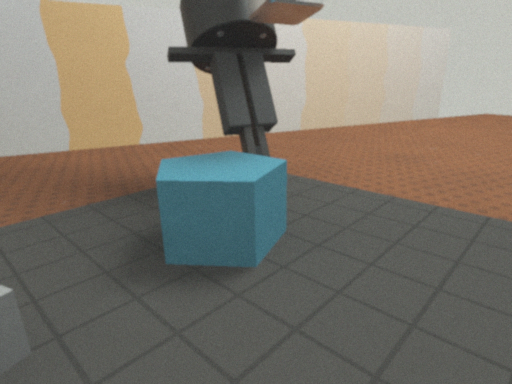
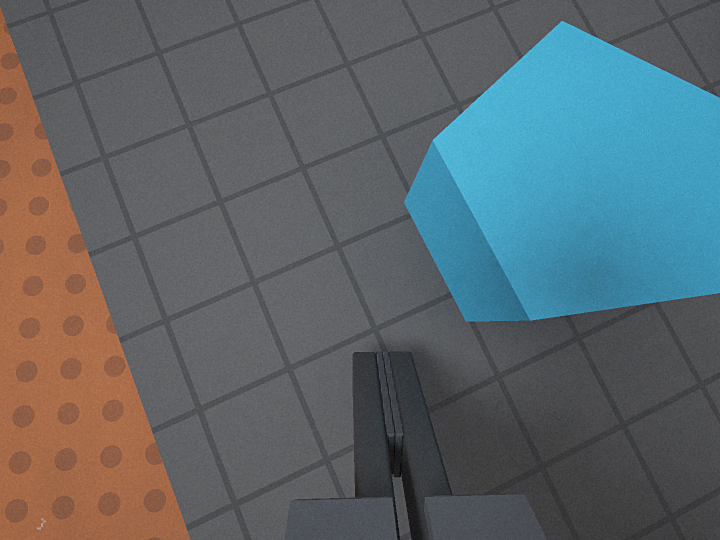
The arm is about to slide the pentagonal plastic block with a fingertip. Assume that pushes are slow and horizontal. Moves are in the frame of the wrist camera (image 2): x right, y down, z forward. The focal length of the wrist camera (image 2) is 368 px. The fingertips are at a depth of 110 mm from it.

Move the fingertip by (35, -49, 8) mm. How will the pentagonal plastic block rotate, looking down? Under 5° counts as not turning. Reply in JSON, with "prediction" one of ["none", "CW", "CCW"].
{"prediction": "CW"}

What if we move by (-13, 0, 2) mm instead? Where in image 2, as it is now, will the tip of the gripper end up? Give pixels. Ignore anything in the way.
(336, 366)

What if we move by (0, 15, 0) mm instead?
(381, 420)

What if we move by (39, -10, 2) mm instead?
(508, 335)
